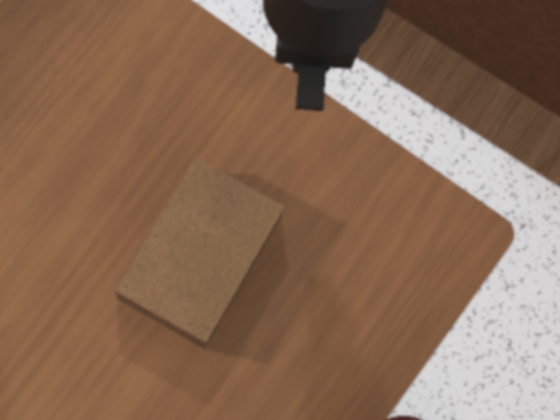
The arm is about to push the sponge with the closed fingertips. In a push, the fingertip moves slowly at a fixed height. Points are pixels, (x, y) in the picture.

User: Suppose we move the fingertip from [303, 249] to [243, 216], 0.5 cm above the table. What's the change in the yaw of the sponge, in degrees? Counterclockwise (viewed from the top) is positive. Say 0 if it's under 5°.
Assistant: 23

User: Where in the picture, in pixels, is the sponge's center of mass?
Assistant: [200, 253]
